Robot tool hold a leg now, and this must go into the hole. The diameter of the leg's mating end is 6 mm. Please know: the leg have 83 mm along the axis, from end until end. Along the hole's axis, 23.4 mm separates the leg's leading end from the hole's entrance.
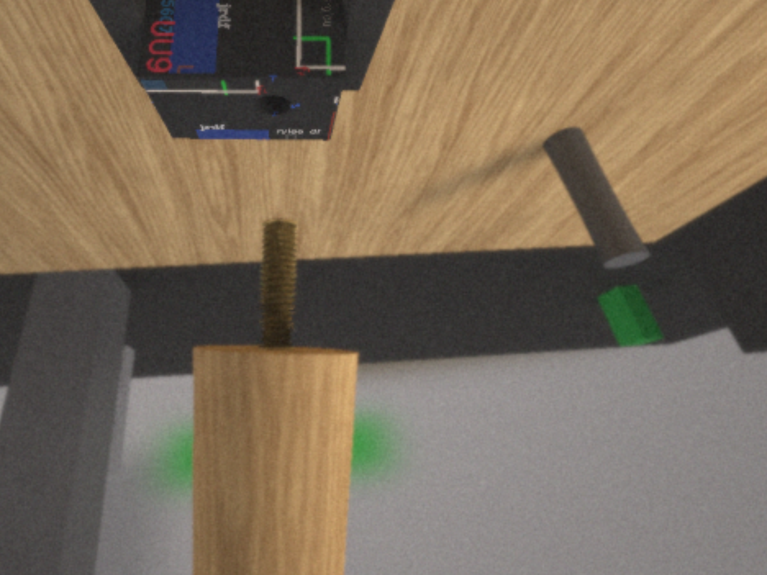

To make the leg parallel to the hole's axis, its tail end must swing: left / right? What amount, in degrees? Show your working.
Leading end at (280, 222)
30 mm back along its center line: (273, 419)
If it were straight, that would be at (277, 420)
The difference has a component of 3.8 px left
At about 6.8 px/mm, that's 3.8 / 6.8 = 0.6 mm
Its tail end leans asin(0.6 / 30) = 1° that way, so its leading end points right
Answer: Right, 1 degree

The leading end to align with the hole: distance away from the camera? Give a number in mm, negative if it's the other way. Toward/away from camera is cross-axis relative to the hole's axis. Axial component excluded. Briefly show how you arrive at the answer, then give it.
Leading end at (280, 222), hole at (273, 105)
Gap along the axis ≈ 23.4 mm
Pushed straight in, it lands at (282, 97)
Its miss has a component of 8.4 px towards the camera
Scale that way ≈ 2.96 px/mm
Offset = 8.4 / 2.96 = 2.8 mm
Answer: 2.8

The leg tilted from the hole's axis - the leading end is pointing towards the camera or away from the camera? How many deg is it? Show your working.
If it were straight, the leg would be seen about 75° from end-on
It's seen about 76° from end-on
Its tail end leans 76 - 75 = 1° away from the camera, so its leading end points towards the camera
Answer: Towards, 1 degree

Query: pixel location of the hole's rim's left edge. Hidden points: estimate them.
(254, 105)

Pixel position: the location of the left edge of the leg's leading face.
(262, 222)

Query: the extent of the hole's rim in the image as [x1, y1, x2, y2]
[254, 95, 291, 115]

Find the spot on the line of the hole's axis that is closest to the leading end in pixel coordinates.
(270, 226)
